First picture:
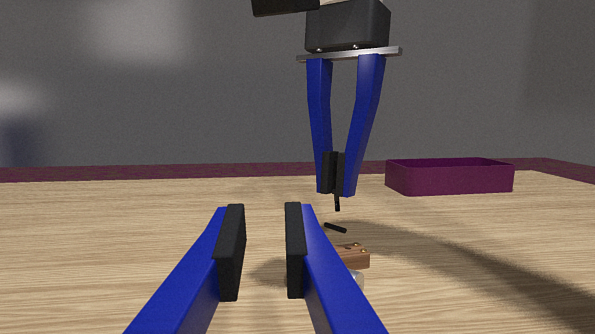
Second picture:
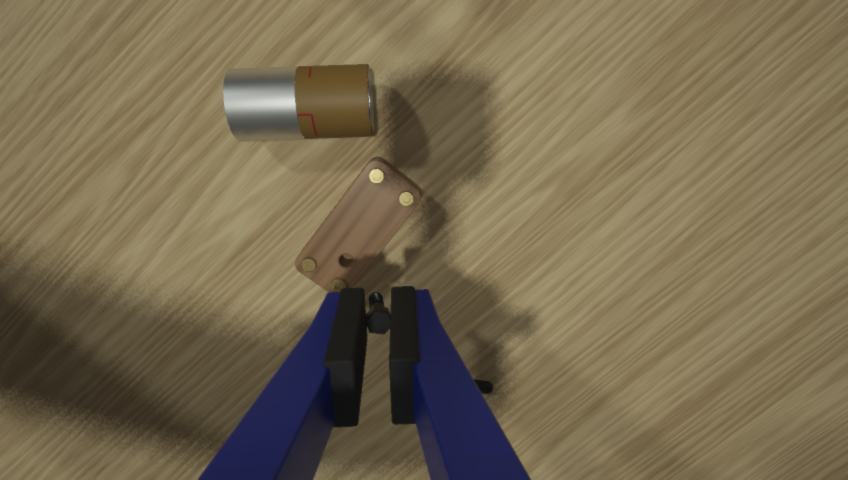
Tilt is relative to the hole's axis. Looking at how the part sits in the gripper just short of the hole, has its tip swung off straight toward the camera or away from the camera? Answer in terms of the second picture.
Its tip has swung 2° away from the camera.

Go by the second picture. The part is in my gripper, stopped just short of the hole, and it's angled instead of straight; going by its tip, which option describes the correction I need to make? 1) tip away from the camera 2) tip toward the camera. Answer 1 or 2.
2

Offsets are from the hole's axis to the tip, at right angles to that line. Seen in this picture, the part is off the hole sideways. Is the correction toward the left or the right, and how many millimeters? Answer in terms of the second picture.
Toward the left, 13.9 mm

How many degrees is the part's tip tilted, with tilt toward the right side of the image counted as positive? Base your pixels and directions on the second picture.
-5°
